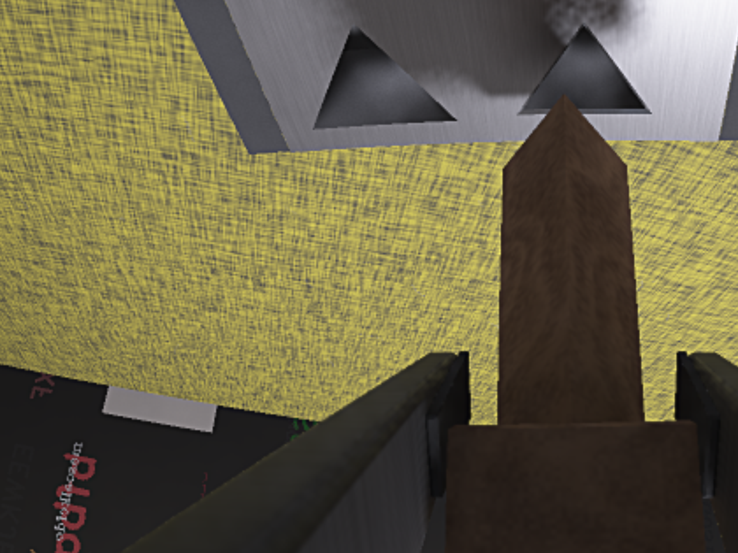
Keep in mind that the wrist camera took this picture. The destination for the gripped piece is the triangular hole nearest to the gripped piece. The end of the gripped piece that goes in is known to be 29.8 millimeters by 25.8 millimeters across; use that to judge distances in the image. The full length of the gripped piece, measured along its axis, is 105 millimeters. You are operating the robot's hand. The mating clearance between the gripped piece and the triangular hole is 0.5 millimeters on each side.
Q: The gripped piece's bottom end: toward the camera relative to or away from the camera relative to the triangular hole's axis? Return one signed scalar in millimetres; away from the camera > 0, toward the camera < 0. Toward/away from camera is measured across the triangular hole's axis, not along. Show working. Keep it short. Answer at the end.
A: Tip at [564, 143], triangular hole at [584, 85]
Gap along the axis ≈ 19.7 mm
Pushed straight in, it lands at [565, 86]
Its miss has a component of 0.9 px away from the camera
Scale that way ≈ 2.92 px/mm
Offset = 0.9 / 2.92 = 0.3 mm
Answer: 0.3
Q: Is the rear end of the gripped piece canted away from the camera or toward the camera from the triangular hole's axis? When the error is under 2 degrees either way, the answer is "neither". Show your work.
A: Tip at [564, 143]
50 mm back along its center line: [569, 342]
If it were straight, that would be at [563, 335]
The difference has a component of 7.0 px away from the camera
At about 2.37 px/mm, that's 7.0 / 2.37 = 3.0 mm
Its rear end leans asin(3.0 / 50) = 3° that way, so its tip points toward the camera
Answer: away
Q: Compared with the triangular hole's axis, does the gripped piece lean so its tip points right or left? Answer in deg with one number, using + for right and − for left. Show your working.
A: Tip at [564, 143]
50 mm back along its center line: [569, 342]
If it were straight, that would be at [563, 335]
The difference has a component of 6.0 px right
At about 5.12 px/mm, that's 6.0 / 5.12 = 1.2 mm
Its rear end leans asin(1.2 / 50) = 1° that way, so its tip points left
Answer: -1
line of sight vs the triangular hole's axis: 43 degrees
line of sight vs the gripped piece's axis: 51 degrees
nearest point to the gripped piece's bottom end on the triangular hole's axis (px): [585, 142]
